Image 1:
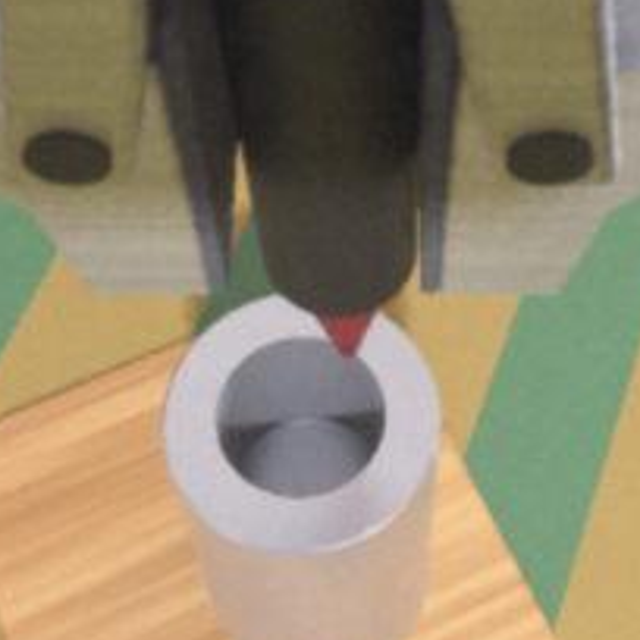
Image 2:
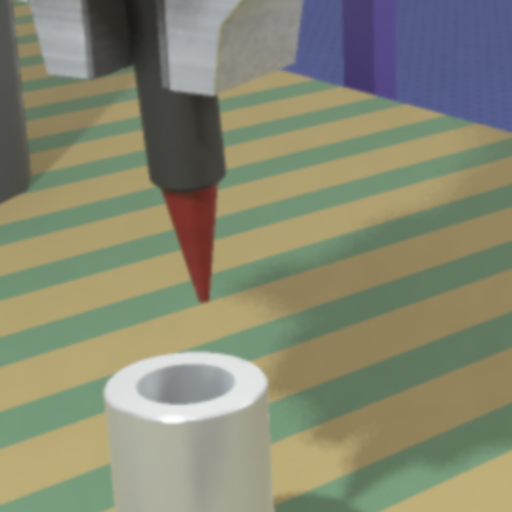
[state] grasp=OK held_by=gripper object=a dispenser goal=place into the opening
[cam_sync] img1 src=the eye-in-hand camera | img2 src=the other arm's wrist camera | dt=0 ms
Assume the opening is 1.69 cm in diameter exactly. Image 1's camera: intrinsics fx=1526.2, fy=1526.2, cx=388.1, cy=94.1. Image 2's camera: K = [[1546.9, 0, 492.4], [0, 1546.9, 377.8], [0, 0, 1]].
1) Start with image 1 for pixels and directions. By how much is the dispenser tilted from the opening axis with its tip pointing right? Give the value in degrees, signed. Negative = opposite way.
1
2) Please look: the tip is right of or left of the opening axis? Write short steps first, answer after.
Tip at (348, 347), opening at (300, 414)
Gap along the axis ≈ 16.2 mm
Pushed straight in, it lands at (352, 418)
Its miss has a component of 51.0 px right
Scale that way ≈ 10.18 px/mm
Offset = 51.0 / 10.18 = 5.0 mm
So: right
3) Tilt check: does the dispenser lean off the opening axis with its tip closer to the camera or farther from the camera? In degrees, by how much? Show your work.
Tip at (348, 347)
50 mm back along its center line: (323, 55)
If it were straight, that would be at (331, 2)
The difference has a component of 51.3 px closer to the camera
At about 12.88 px/mm, that's 51.3 / 12.88 = 4.0 mm
Its top leans asin(4.0 / 50) = 5° that way, so its tip points farther from the camera
So: farther, 5 degrees
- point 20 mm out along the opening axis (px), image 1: (290, 324)
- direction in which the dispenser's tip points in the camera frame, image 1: [0.01, 0.50, 0.87]
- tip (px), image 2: (204, 300)
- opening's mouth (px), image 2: (186, 383)
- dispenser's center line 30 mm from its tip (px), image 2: (182, 127)
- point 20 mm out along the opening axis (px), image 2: (177, 274)
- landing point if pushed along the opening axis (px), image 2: (210, 389)
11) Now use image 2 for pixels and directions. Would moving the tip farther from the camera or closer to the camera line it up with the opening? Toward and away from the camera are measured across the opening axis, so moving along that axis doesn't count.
farther
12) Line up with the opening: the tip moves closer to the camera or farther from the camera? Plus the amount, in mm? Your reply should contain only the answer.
farther, 3.2 mm
